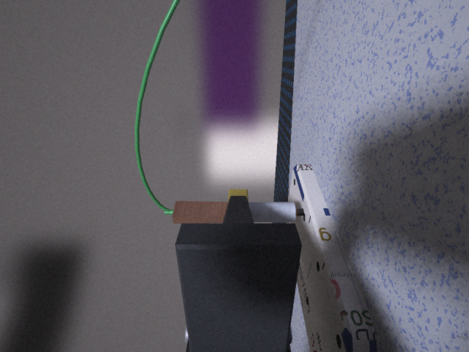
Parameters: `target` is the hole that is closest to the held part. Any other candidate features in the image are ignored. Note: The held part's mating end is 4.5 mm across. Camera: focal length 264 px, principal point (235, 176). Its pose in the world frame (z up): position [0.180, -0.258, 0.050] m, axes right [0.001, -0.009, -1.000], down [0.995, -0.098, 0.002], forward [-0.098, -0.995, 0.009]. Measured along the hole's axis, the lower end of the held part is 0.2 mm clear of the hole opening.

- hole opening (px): (304, 217)
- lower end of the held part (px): (303, 212)
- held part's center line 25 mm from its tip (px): (261, 212)
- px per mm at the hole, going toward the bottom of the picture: 1.7
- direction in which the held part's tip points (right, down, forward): [1.00, 0.00, -0.01]
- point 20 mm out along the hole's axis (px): (270, 217)
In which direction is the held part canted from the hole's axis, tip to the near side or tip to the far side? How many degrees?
0°
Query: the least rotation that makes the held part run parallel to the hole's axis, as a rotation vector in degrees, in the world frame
[0, 0, 0]
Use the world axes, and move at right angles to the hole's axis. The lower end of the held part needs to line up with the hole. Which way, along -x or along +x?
+x
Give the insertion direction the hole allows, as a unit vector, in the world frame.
[0.00, 0.00, -1.00]
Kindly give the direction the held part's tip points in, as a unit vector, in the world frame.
[0.00, 0.00, -1.00]
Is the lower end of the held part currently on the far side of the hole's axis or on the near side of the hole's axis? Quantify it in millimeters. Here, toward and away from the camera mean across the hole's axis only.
Hard to tell from this view: somewhere between 0.0 mm and 11.0 mm to the far side. I'd look again from closer, or from another side.
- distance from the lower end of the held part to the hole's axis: 3.5 mm
